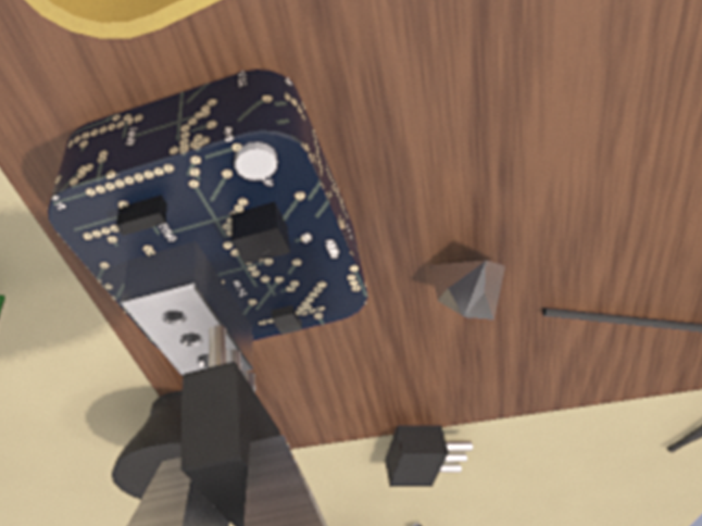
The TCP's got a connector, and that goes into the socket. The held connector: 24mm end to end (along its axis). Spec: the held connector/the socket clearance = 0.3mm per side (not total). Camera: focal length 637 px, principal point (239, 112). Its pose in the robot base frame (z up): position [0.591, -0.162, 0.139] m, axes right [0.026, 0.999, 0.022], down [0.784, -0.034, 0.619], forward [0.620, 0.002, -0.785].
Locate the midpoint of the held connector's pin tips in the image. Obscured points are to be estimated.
(232, 354)

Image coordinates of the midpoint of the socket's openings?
(191, 339)

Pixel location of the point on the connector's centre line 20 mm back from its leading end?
(237, 469)

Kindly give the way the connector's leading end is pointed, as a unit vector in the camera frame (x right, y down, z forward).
[-0.05, -0.61, 0.79]

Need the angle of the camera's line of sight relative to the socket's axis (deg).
58 degrees

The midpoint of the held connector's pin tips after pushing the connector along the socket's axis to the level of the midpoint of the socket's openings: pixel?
(231, 325)

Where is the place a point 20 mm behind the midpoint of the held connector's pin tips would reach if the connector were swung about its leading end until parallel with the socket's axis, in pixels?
(233, 470)

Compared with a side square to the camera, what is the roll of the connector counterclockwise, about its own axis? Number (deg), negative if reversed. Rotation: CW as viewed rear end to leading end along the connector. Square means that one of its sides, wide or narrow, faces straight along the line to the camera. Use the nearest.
18

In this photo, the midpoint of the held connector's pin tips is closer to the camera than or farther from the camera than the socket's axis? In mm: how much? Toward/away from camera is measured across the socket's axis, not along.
Closer, 4.7 mm

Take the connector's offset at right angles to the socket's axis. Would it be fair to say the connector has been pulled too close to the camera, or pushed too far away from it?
pulled

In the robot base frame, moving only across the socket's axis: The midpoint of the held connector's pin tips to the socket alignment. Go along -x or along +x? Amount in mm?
+x, 4.3 mm

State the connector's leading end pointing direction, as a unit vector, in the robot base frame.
[0.02, -0.03, -1.00]

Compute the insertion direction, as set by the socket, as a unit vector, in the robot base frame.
[0.00, 0.00, -1.00]

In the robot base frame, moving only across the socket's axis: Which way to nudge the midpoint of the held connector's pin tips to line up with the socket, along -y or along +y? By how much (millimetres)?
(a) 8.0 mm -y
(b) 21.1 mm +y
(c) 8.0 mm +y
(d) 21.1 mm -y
a

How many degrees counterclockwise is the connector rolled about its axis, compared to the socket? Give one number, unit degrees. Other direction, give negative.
-2

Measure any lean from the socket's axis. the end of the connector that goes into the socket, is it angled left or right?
left

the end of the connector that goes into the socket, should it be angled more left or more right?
right

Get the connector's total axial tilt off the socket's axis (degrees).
2 degrees
